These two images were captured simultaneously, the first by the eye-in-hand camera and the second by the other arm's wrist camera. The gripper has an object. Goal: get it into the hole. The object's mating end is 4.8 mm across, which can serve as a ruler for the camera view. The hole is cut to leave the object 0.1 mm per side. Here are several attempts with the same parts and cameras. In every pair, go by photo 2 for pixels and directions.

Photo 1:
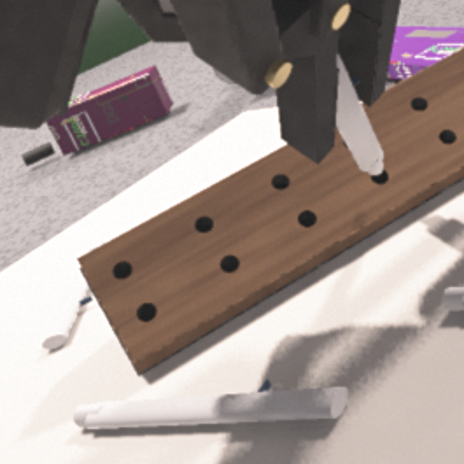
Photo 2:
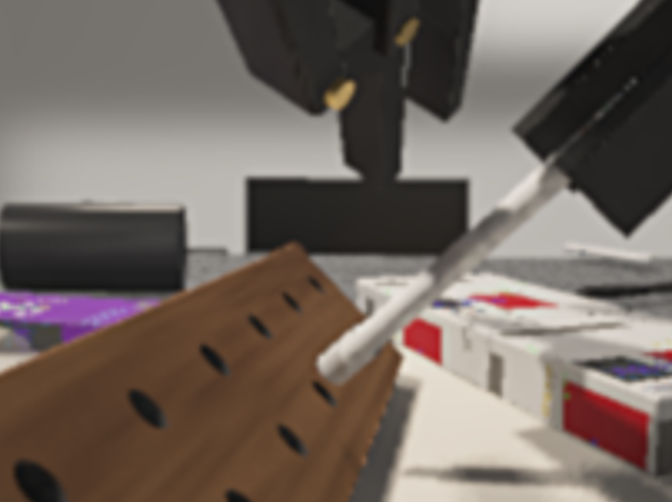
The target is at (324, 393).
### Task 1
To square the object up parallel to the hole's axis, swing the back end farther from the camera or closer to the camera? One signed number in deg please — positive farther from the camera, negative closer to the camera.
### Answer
17
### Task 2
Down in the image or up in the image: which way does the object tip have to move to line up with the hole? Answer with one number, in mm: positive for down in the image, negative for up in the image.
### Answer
1.7
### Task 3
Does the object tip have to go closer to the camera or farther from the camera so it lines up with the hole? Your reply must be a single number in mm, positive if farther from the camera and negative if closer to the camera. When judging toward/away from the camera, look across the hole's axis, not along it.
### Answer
0.8
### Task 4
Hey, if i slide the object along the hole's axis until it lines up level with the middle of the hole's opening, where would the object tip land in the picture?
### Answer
(314, 385)

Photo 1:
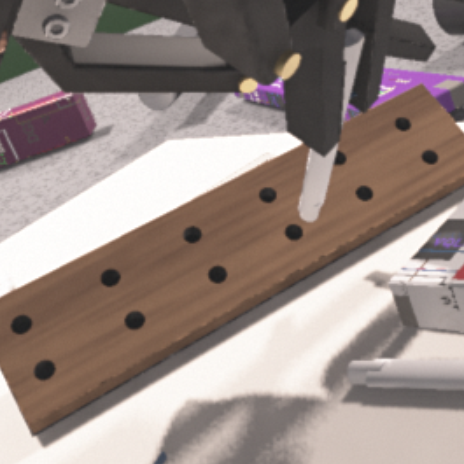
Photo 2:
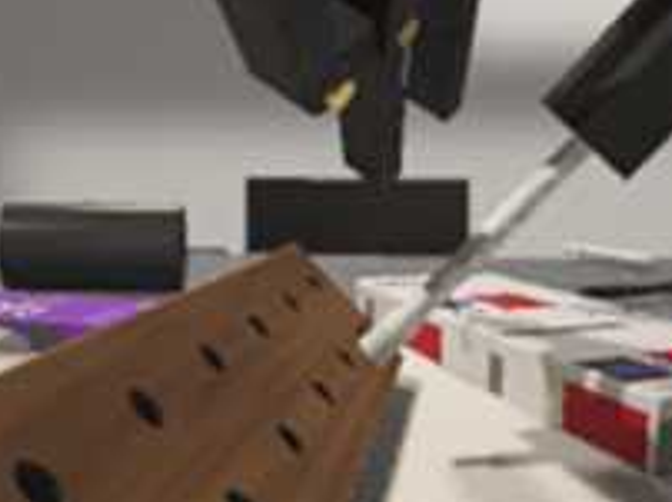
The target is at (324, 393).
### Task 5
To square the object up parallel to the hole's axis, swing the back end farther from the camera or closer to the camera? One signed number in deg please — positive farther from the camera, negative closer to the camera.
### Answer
-2
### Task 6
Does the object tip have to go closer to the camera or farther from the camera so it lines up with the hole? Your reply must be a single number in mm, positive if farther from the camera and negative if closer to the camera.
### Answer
-3.6
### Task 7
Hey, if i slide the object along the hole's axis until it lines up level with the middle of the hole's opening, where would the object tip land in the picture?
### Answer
(331, 390)

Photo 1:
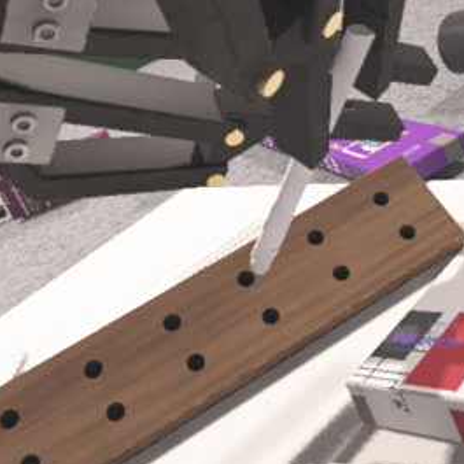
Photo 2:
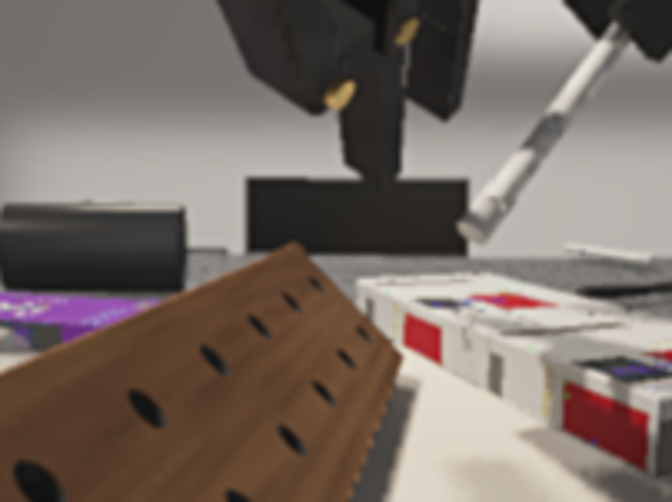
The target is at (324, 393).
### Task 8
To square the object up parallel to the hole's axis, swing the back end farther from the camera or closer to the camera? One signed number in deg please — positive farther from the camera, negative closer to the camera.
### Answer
-27
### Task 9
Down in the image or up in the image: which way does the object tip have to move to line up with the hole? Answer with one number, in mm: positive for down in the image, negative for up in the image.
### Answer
2.1
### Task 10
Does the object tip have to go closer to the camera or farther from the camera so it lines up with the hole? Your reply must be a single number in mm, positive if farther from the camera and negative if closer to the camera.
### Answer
1.3
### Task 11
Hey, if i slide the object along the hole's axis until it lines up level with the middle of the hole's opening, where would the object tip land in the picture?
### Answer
(312, 384)

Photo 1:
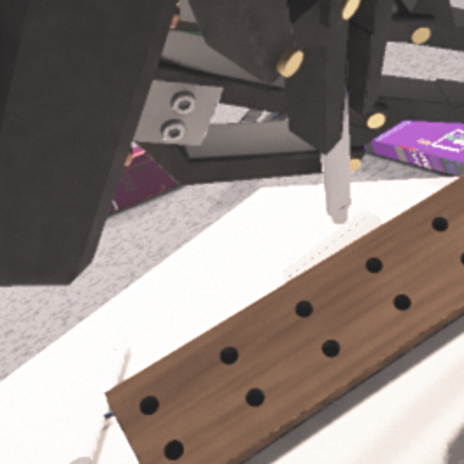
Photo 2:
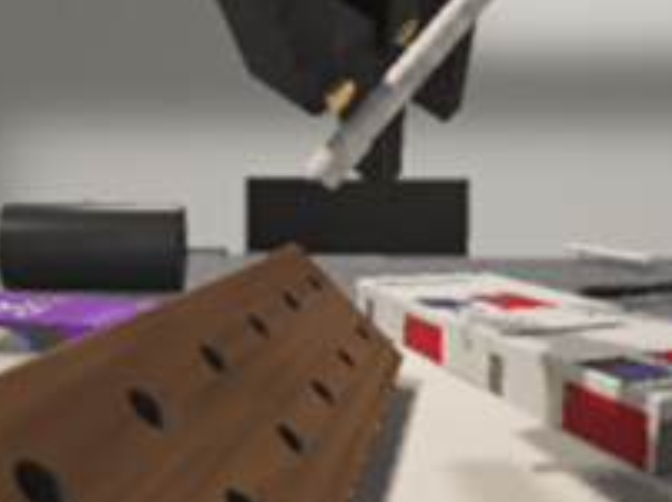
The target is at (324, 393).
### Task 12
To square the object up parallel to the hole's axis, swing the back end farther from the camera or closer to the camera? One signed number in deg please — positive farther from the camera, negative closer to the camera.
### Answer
1
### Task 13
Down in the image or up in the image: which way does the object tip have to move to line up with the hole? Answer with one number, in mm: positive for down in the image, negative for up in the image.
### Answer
21.6
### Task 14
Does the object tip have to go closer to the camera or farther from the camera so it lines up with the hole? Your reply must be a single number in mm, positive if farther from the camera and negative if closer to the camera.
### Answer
6.2
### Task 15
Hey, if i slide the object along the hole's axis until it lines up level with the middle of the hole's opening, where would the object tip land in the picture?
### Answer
(206, 289)

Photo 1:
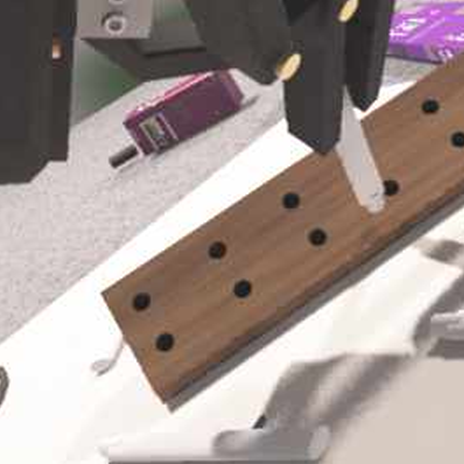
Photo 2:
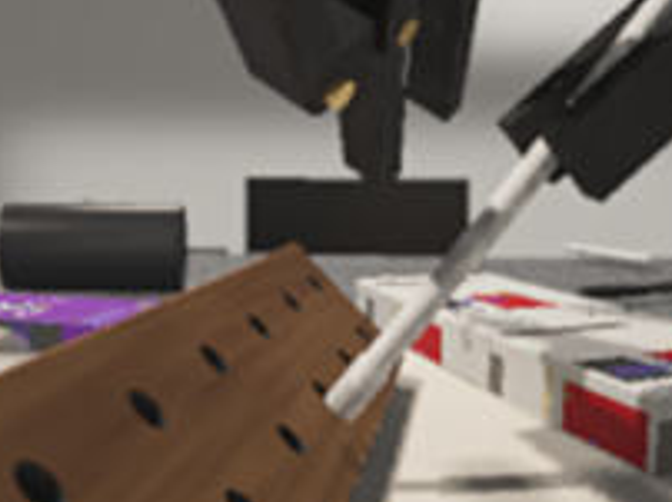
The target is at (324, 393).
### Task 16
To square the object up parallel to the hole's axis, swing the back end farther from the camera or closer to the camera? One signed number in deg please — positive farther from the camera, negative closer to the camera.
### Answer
2
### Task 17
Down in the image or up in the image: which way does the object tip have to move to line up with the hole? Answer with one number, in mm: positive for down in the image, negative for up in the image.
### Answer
-3.0
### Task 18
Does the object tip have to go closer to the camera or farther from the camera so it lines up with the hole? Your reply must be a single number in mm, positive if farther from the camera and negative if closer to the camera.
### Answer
6.1
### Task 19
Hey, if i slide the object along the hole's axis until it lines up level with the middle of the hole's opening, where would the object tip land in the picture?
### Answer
(329, 417)
